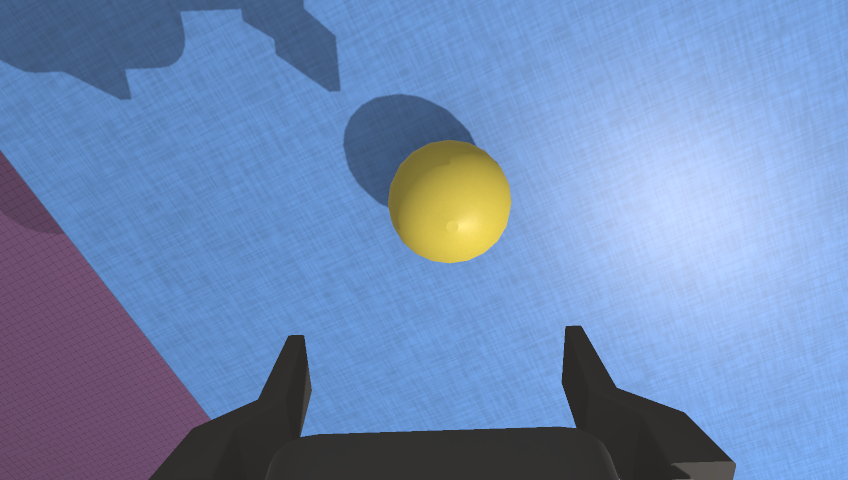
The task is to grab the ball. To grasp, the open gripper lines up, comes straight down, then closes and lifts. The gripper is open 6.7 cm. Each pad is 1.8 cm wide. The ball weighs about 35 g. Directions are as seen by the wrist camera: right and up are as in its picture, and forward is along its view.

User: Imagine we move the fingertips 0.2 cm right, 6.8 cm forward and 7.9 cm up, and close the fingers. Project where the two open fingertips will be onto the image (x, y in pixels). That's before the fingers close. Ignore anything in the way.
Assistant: (347, 113) and (527, 107)

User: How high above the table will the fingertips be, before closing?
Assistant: 2.3 cm

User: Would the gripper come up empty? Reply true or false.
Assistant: true

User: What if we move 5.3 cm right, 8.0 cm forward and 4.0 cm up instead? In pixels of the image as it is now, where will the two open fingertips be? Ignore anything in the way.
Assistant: (482, 221) and (654, 215)

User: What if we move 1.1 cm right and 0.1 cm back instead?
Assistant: (349, 363) and (605, 355)

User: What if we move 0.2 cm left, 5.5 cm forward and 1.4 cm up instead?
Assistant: (332, 293) and (523, 286)

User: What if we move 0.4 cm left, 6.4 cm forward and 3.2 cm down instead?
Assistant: (330, 417) and (513, 411)
